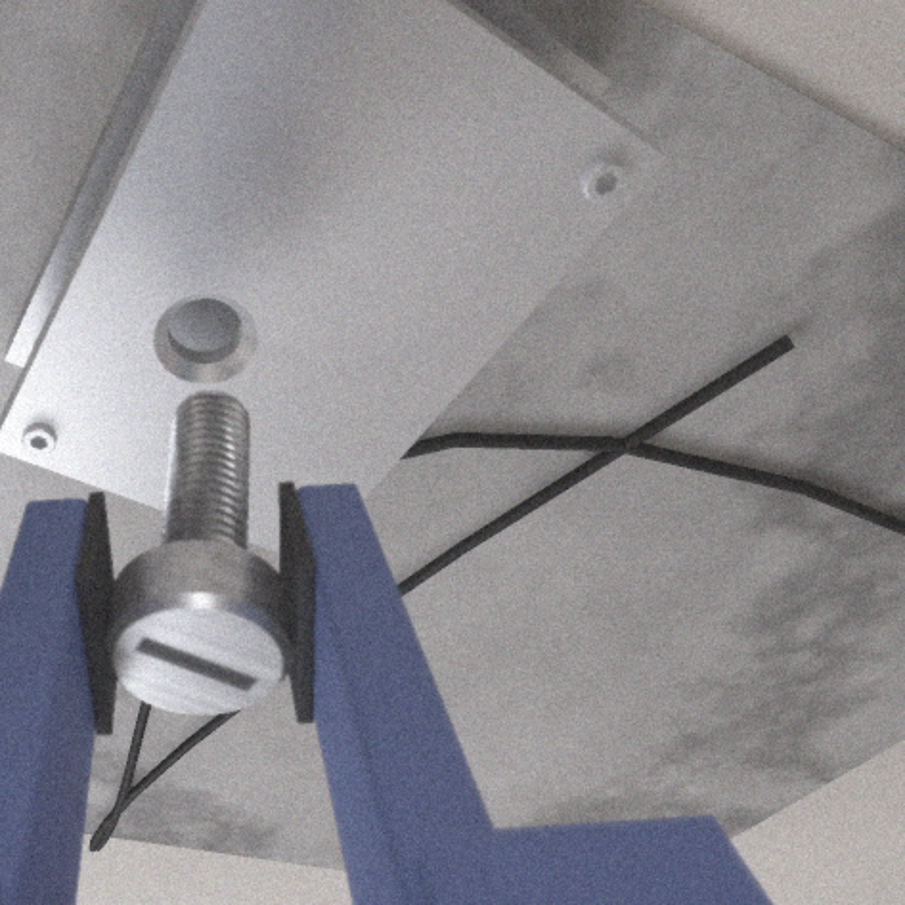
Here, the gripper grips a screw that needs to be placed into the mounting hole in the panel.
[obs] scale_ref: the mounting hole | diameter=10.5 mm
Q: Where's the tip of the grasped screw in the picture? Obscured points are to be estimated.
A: (211, 420)

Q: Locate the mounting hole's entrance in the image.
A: (205, 340)

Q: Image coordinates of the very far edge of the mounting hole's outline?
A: (208, 372)

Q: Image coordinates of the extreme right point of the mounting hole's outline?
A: (243, 337)

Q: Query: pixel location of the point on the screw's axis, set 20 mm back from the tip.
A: (205, 527)

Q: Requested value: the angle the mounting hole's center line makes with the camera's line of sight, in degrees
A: 34

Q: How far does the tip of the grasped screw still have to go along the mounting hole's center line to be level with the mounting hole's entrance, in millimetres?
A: 17 mm

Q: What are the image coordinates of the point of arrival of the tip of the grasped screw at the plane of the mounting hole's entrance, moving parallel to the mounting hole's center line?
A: (205, 340)

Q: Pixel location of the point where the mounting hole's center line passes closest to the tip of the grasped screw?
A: (211, 420)

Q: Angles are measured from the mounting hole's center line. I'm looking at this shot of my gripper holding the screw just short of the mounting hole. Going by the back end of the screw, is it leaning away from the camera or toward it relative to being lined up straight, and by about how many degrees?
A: Toward the camera, 2°

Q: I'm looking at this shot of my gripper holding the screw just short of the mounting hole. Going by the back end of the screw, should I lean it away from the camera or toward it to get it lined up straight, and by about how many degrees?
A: Away from the camera, 2°

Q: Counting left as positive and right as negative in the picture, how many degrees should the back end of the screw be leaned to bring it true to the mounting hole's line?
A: -5°

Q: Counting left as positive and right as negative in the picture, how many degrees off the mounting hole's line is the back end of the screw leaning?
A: 5°

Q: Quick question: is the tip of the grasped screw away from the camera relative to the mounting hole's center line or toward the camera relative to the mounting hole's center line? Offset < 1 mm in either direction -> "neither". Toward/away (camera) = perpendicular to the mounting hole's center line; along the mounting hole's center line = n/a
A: neither

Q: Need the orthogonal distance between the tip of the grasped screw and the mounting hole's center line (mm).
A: 0
